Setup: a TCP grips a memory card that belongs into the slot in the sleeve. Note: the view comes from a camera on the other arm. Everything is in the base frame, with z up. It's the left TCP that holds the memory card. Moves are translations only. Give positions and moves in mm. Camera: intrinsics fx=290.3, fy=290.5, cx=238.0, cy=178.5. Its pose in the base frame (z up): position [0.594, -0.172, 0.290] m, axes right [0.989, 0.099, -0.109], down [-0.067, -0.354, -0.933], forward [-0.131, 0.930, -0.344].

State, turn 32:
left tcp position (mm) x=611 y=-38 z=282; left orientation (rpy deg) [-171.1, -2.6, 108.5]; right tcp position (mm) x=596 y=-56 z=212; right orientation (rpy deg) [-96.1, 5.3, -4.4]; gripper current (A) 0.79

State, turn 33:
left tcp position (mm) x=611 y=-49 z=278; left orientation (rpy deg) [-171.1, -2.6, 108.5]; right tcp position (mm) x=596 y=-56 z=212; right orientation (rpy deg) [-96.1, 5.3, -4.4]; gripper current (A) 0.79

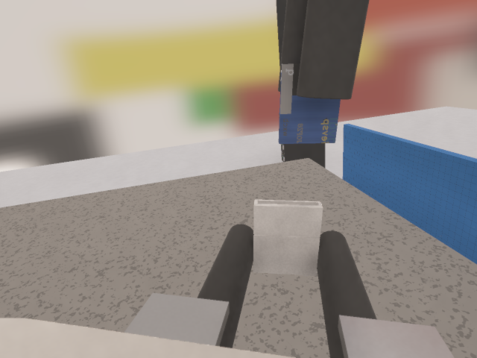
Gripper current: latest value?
0.79 A
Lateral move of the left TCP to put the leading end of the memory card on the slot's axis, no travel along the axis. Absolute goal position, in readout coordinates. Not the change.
x=603 y=-65 z=279
